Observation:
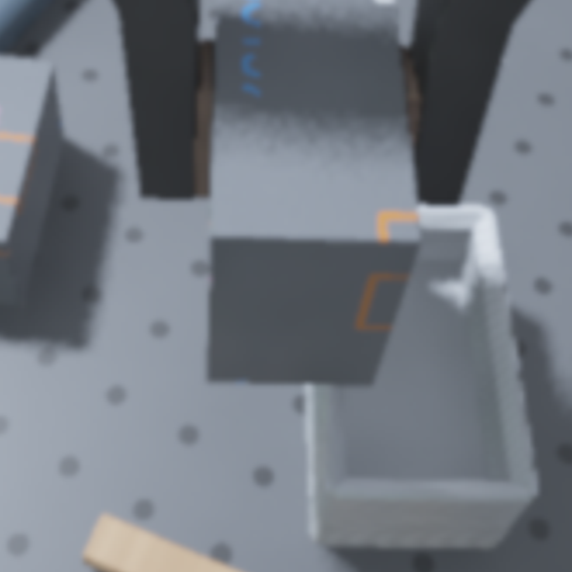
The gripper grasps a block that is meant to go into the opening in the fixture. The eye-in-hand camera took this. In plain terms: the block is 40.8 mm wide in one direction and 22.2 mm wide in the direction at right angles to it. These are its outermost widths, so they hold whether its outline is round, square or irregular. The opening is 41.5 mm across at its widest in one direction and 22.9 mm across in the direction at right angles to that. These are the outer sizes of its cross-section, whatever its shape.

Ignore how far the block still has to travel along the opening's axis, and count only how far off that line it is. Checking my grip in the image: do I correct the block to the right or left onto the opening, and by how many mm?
Right, 22 mm
